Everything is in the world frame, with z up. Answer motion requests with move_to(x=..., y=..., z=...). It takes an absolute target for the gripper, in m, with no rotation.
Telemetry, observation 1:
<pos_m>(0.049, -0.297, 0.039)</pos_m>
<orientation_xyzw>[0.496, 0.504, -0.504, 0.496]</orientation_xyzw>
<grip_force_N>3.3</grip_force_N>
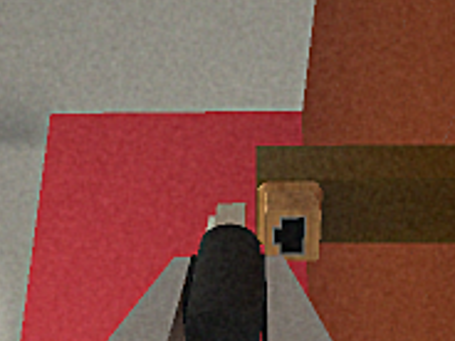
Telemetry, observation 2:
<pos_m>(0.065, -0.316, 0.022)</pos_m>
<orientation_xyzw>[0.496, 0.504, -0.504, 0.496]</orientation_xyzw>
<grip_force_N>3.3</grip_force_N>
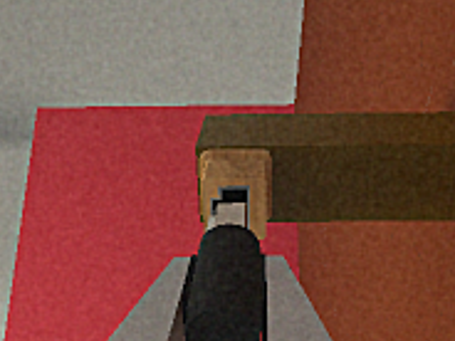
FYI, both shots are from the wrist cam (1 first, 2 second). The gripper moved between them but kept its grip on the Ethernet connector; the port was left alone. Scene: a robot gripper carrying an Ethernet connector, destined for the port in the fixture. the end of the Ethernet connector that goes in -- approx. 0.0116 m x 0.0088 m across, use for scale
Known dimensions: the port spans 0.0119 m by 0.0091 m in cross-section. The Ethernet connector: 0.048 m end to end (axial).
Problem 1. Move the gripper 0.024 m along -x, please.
move_to(x=0.041, y=-0.316, z=0.022)
